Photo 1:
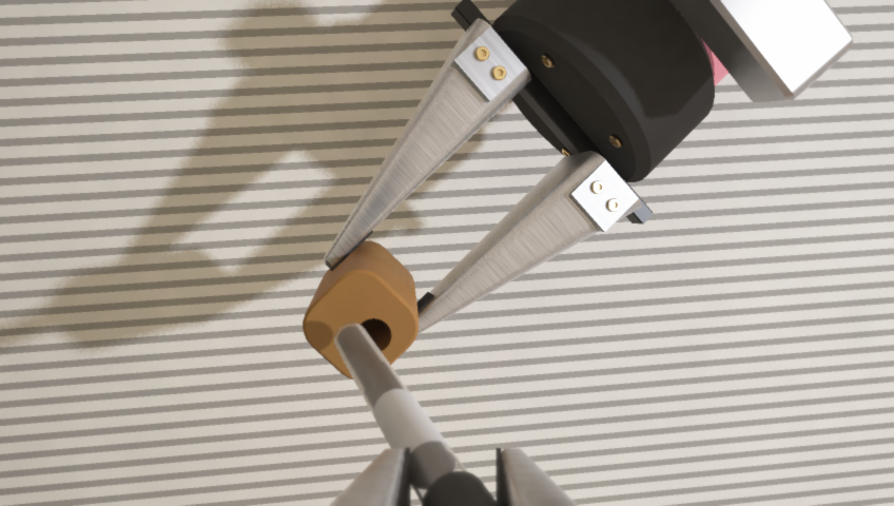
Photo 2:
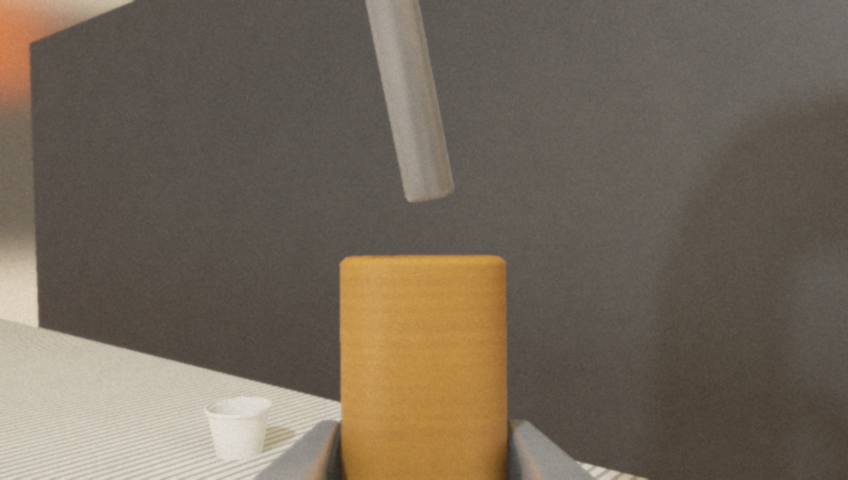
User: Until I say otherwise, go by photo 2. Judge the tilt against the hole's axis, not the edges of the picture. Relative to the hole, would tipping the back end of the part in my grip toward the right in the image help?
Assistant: Yes
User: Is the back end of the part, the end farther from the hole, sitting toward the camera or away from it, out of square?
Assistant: Toward the camera
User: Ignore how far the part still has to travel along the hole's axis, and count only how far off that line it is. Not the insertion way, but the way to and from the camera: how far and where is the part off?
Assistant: 2.4 mm too far from the camera
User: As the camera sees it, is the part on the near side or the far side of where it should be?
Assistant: the far side
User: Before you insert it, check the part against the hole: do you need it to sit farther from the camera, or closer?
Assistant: Closer
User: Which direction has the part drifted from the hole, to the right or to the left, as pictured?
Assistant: It has drifted to the right.
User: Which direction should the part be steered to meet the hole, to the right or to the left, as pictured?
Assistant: It should be steered to the left.
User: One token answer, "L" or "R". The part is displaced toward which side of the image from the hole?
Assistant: R
